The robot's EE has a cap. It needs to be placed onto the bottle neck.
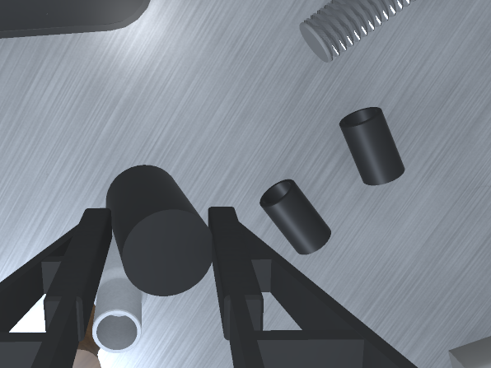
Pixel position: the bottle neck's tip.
[116, 332]

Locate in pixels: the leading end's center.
[142, 200]

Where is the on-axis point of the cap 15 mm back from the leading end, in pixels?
[154, 224]

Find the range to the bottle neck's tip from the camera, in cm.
14.8 cm

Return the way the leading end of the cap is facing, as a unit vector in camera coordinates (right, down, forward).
[-0.21, -0.25, 0.95]

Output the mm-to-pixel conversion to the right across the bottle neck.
3.8

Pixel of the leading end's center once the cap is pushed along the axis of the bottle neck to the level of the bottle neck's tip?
[142, 197]

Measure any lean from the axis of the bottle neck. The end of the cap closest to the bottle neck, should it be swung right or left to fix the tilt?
It should be swung right.

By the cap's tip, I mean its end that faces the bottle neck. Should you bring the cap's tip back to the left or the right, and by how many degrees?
The right, 10°

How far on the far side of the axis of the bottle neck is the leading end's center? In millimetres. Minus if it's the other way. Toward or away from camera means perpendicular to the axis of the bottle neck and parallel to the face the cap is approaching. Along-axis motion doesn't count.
-37.3

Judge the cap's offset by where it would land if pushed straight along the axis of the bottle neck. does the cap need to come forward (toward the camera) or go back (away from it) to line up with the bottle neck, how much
back, 37.3 mm

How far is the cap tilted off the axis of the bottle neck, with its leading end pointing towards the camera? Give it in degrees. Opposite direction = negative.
1

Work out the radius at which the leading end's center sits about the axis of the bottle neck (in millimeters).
37.7
